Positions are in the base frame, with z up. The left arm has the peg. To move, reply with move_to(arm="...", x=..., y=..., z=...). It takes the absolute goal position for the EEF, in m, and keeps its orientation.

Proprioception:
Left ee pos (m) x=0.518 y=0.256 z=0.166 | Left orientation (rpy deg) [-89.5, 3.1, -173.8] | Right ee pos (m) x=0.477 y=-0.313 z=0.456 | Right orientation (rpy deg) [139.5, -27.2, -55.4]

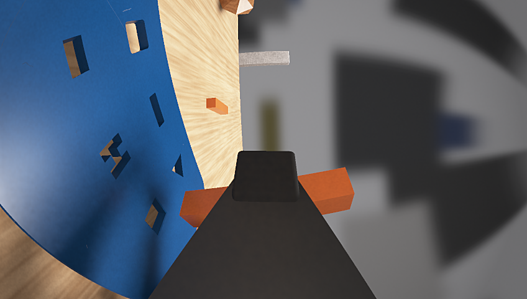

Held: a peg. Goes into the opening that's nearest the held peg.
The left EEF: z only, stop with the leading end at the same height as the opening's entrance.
move_to(arm="left", x=0.518, y=0.256, z=0.153)
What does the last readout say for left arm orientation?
[-89.5, 3.1, -173.8]
